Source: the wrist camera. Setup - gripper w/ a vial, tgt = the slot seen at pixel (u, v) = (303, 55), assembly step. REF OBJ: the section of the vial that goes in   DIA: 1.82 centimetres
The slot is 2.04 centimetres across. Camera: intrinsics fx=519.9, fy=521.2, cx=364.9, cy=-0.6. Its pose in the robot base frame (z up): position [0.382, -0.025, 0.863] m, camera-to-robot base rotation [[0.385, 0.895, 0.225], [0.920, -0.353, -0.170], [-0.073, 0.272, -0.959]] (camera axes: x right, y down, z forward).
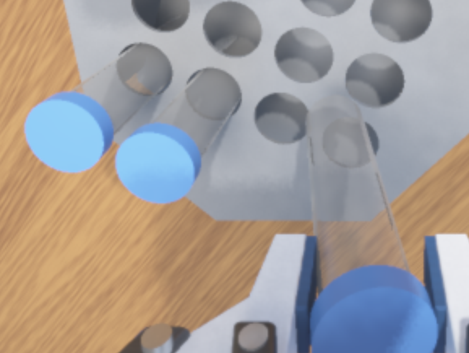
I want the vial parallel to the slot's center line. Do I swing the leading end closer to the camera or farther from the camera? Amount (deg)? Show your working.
Leading end at x=333, y=120
50 mm back along its center line: x=353, y=223
If it were straight, that would be at x=304, y=229
The difference has a component of 18.7 px closer to the camera
At about 3.71 px/mm, that's 18.7 / 3.71 = 5.0 mm
Its tail end leans asin(5.0 / 50) = 6° that way, so its leading end points farther from the camera
Answer: closer, 6 degrees
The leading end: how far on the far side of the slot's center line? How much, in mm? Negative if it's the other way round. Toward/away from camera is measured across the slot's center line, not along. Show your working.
Leading end at x=333, y=120, slot at x=303, y=55
Gap along the axis ≈ 15.3 mm
Pushed straight in, it lands at x=339, y=98
Its miss has a component of 28.0 px farther from the camera
Scale that way ≈ 2.66 px/mm
Offset = 28.0 / 2.66 = 10.5 mm
Answer: 10.5
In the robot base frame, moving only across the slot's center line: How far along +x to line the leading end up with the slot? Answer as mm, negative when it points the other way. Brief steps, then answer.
Move right ≈ -16.7 mm, along [0.68, 0.74, 0.00]
Move farther from the camera ≈ -10.5 mm, along [0.74, -0.68, 0.00]
x: -16.7 × 0.68 + -10.5 × 0.74 = -19.1 mm
Answer: -19.1
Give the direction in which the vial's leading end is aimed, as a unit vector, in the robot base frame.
[-0.06, -0.21, -0.98]
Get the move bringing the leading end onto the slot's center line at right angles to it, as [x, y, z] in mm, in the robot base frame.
[-19.0, -5.1, 0.0]
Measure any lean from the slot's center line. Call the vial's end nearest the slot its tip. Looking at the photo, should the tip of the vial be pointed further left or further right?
It should be pointed further right.
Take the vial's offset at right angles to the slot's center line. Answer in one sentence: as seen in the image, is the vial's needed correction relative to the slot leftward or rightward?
Its needed correction is leftward.
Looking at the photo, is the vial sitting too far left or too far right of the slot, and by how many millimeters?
Too far right, 16.7 mm
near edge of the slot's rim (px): x=313, y=29
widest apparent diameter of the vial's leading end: 52 px
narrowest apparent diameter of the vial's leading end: 46 px
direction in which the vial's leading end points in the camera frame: [-0.15, -0.24, 0.96]
